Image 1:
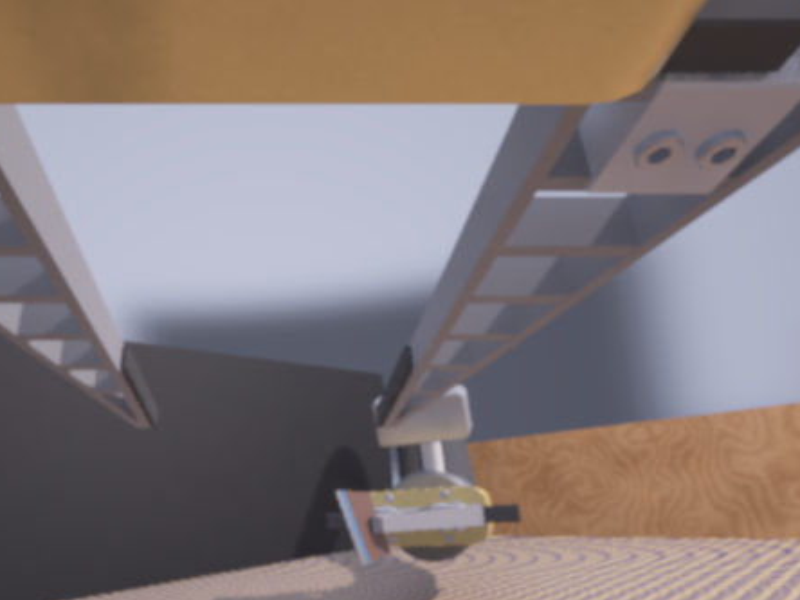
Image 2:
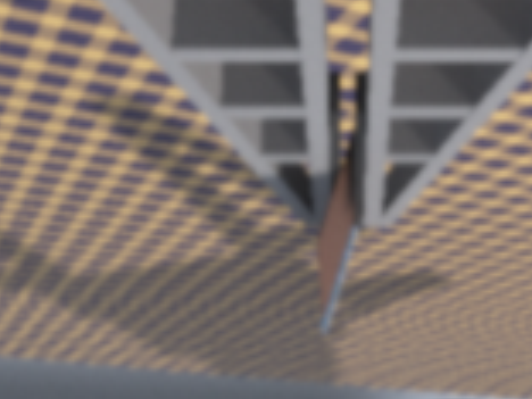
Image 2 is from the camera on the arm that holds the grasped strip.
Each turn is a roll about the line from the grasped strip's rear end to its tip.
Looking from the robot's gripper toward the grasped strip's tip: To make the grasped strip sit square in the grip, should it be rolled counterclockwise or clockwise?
Counterclockwise
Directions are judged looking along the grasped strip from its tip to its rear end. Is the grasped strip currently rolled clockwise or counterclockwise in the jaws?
Counterclockwise
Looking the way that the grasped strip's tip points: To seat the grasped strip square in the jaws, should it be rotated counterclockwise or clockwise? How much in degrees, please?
Counterclockwise, 16°
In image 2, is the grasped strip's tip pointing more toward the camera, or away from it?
Away
